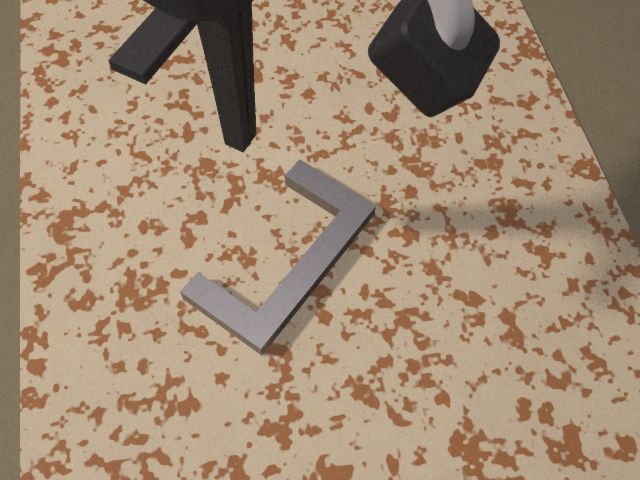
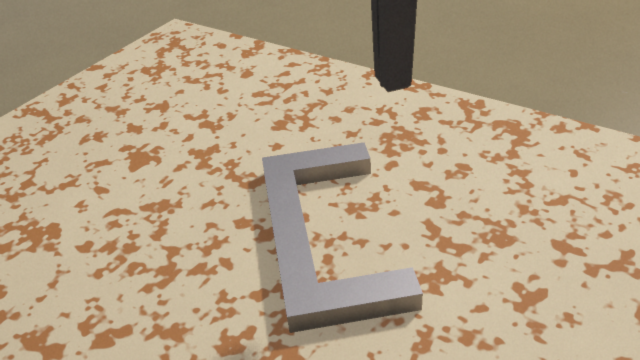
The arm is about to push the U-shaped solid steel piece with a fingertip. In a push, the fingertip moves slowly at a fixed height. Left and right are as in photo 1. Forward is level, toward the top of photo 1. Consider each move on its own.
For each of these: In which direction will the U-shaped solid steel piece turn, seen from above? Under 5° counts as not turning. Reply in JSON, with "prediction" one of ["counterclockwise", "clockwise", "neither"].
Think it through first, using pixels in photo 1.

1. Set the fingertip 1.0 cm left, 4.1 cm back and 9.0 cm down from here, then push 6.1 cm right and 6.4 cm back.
Center of mass: (293, 259)
Path: (233, 273) to (326, 366)
Looking along the push, its line passes 3.6 cm right of the center of mass.
Pushing on the right turns it counterclockwise.
Answer: {"prediction": "counterclockwise"}

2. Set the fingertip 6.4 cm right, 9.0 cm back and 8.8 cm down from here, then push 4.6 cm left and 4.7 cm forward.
Center of mass: (293, 259)
Path: (345, 343) to (274, 275)
Looking along the push, its line passes 1.8 cm left of the center of mass.
Pushing on the left turns it clockwise.
Answer: {"prediction": "clockwise"}
